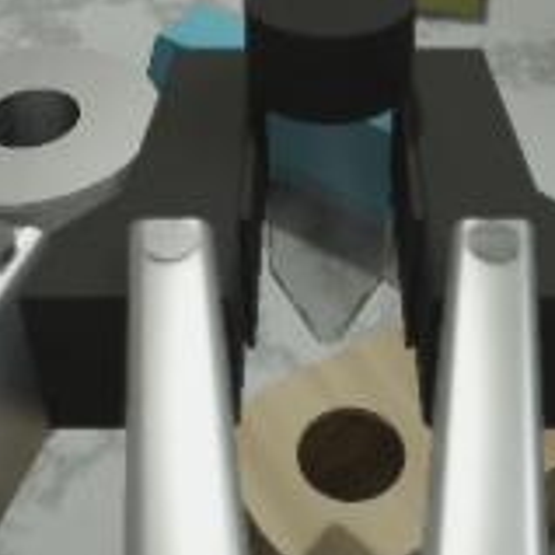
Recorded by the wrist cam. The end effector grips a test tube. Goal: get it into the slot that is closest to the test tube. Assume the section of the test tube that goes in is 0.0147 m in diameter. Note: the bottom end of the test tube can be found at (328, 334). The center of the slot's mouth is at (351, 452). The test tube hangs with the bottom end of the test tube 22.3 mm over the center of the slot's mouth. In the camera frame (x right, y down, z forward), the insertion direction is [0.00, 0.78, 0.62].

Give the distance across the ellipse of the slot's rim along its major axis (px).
109
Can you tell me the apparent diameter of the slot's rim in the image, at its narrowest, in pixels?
95
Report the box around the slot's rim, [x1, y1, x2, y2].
[296, 407, 405, 502]
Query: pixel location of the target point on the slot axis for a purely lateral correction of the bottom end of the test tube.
(354, 350)
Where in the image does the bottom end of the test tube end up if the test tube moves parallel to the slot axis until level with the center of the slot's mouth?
(327, 436)
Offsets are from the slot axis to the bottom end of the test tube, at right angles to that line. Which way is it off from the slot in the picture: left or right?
Left
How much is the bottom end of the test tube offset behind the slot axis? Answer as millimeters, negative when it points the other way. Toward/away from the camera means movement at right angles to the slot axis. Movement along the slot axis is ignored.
2.5
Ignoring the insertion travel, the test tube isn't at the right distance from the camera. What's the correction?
Bring it closer to the camera.
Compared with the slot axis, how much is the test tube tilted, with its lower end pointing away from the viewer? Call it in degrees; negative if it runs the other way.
-3
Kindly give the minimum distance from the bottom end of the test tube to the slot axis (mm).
4.2
